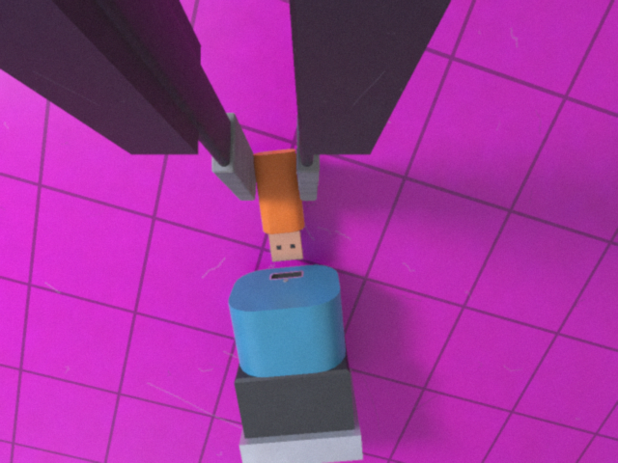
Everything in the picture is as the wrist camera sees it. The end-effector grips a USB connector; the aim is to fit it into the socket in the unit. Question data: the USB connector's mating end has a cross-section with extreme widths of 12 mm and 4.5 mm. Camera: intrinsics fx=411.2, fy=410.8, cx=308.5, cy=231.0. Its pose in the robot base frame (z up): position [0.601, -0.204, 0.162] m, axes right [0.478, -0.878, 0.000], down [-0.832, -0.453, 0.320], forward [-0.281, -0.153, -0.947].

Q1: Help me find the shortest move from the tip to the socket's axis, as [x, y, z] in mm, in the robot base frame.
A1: [-1.0, 1.4, -2.5]
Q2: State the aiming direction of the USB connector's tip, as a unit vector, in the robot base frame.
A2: [-0.82, -0.57, 0.00]
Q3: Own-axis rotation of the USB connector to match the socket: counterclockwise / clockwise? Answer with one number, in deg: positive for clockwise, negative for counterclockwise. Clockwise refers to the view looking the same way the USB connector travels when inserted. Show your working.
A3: Across its tip, its midline runs from [272, 259] to [303, 256]
Matched to the socket, that would run from [272, 259] to [303, 256]
So it's rolled about 0°
Answer: 0
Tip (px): [287, 258]
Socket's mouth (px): [286, 275]
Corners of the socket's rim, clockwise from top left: [271, 274], [301, 271], [301, 276], [270, 279]
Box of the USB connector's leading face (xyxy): [272, 254, 303, 262]
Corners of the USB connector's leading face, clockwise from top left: [273, 257], [303, 254], [303, 259], [272, 262]
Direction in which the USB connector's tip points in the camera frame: [0.10, 0.94, 0.32]
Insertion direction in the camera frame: [0.10, 0.94, 0.32]
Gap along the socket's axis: 8.3 mm
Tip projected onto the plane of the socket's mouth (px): [290, 277]
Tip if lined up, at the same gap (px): [284, 256]
